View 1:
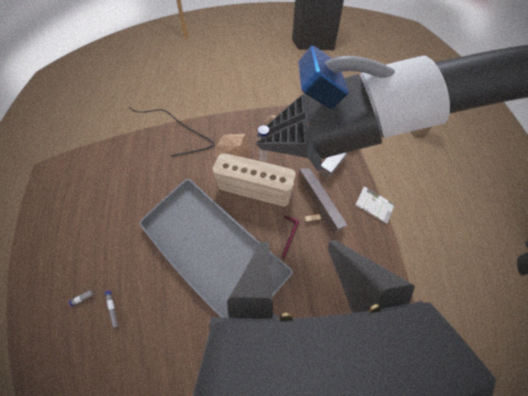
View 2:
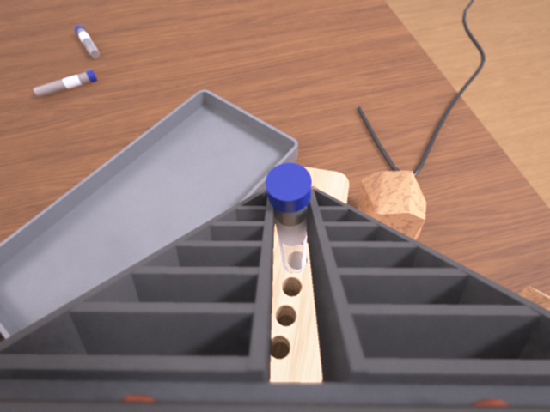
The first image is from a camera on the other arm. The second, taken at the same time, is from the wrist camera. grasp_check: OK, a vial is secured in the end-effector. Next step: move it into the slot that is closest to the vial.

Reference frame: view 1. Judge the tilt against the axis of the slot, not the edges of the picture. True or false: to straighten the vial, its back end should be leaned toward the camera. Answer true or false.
false

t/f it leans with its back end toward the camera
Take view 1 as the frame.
true
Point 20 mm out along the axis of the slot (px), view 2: (292, 274)
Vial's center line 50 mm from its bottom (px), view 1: (263, 134)
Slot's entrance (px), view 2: (291, 286)
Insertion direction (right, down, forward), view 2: [0.04, 0.50, 0.86]
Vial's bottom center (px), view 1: (263, 159)
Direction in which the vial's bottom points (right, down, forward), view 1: [0.01, 0.43, 0.90]
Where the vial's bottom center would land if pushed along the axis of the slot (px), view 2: (292, 288)
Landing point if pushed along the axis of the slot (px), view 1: (263, 174)
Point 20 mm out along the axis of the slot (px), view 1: (263, 166)

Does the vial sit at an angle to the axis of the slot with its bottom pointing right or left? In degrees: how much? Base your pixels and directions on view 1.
0°
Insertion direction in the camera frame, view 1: [0.00, 0.46, 0.89]
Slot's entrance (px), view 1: (263, 174)
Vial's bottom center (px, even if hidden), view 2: (294, 262)

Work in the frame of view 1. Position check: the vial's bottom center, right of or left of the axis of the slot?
Right

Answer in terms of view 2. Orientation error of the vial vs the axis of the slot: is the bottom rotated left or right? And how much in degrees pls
Right, 2°
